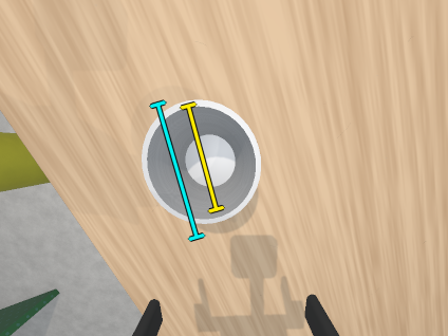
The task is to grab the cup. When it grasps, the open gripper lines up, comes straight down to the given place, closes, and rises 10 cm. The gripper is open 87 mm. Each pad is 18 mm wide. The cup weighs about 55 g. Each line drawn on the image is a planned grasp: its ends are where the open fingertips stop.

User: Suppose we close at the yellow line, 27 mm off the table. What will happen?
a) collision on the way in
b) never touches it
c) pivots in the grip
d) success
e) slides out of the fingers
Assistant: d
